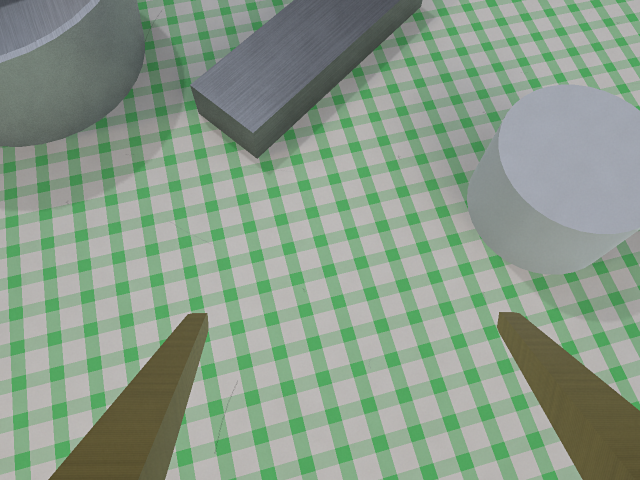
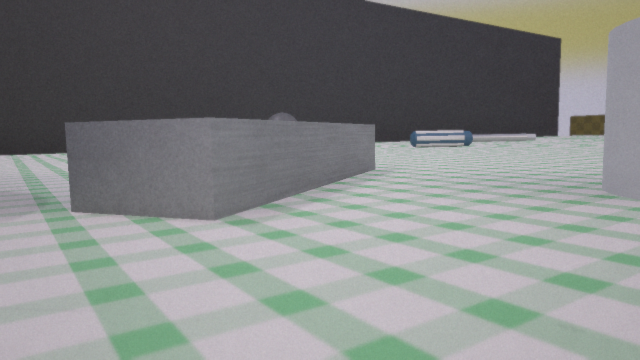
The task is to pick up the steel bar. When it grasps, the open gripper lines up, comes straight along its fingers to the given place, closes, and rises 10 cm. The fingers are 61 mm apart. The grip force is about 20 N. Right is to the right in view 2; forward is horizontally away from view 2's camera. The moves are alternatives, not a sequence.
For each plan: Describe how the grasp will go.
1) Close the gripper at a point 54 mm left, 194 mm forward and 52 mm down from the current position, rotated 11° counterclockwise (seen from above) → The fingers miss it, and close on air.
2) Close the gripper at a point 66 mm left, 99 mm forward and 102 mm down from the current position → It slips out as the fingers close.
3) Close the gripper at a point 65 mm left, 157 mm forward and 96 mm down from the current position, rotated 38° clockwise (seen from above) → It's held firmly, and lifts cleanly.
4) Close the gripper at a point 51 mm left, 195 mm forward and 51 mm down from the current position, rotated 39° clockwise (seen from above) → The fingers miss it, and close on air.
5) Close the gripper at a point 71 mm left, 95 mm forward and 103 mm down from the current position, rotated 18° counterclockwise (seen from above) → It slips out as the fingers close.
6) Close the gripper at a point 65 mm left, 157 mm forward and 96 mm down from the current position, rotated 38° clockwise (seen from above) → It's held firmly, and lifts cleanly.
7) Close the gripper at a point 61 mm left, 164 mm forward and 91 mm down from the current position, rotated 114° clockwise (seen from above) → A finger hits the steel bar on the way in.
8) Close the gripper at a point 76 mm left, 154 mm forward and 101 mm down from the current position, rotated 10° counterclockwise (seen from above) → A finger hits the steel bar on the way in.
